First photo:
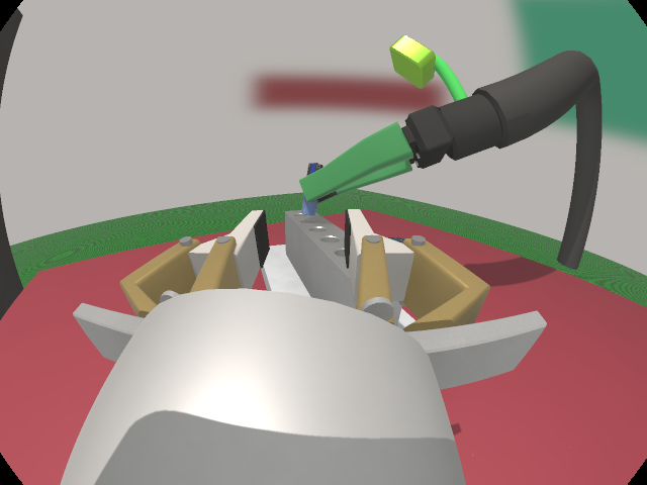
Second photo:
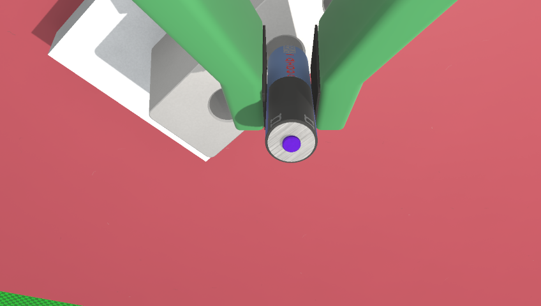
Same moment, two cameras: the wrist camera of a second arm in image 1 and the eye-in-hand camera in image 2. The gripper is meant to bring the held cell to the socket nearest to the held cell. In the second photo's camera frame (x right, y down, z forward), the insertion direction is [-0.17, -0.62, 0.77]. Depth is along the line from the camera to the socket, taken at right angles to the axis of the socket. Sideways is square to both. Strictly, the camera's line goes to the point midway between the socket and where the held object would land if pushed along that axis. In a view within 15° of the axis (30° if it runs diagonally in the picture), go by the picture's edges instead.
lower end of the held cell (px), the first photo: (308, 214)
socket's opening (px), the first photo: (308, 221)
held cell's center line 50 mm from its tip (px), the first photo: (316, 164)
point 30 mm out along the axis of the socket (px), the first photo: (308, 190)
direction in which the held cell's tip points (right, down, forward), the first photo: [-0.15, 0.97, 0.19]
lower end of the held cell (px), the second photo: (287, 63)
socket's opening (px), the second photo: (283, 55)
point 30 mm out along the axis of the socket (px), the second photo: (302, 99)
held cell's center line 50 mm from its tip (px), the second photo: (291, 142)
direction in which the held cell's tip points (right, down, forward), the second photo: [0.01, -0.58, 0.82]
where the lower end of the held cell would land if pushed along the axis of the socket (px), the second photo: (284, 55)
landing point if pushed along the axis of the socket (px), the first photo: (308, 221)

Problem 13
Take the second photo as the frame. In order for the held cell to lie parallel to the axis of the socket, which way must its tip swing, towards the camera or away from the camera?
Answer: towards

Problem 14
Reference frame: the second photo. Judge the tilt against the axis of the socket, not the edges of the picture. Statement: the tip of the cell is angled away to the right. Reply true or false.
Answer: true

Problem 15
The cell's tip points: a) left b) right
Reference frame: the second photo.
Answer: b

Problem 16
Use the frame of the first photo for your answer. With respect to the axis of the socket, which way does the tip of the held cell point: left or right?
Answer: left

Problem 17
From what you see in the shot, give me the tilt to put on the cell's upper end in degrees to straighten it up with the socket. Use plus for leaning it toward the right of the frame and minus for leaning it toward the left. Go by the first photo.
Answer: -8°
